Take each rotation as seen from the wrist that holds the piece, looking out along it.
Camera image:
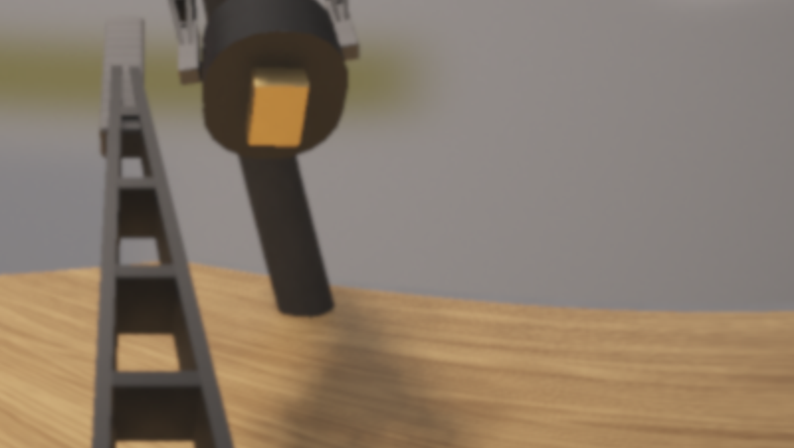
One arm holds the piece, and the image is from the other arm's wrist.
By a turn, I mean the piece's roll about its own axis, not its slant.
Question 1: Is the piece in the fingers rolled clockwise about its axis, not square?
No
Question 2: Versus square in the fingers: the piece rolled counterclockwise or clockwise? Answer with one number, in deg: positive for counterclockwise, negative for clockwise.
12
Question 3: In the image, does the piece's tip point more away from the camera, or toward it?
Toward
